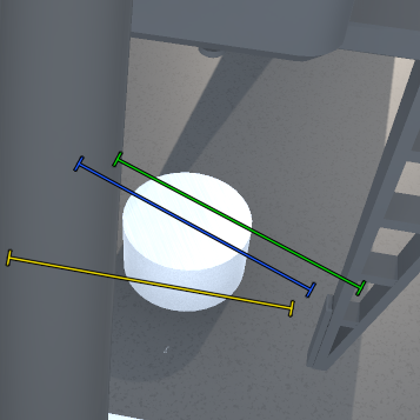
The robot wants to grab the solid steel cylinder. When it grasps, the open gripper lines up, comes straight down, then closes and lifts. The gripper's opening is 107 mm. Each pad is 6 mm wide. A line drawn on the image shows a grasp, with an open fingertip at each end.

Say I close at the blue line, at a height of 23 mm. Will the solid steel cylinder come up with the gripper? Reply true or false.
true
